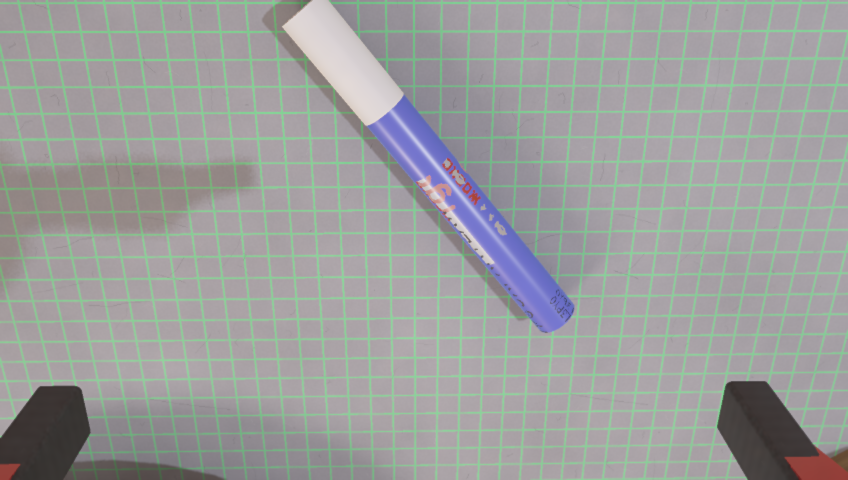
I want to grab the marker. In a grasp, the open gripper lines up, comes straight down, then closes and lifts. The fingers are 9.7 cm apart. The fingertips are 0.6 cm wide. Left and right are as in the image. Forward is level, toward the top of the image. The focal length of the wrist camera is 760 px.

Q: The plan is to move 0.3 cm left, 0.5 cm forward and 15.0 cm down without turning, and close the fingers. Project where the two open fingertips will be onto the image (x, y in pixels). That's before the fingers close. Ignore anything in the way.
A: (248, 116) and (541, 116)

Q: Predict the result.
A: It's held firmly, and lifts cleanly.

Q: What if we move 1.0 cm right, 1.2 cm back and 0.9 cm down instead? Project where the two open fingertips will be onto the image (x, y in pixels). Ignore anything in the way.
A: (178, 431) and (745, 427)

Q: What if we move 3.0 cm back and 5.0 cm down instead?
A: (194, 381) and (617, 378)

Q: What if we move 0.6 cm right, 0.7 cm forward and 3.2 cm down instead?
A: (179, 274) and (692, 272)

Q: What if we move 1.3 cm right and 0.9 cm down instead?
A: (189, 372) and (775, 369)

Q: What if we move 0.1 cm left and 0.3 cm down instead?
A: (87, 396) and (703, 391)
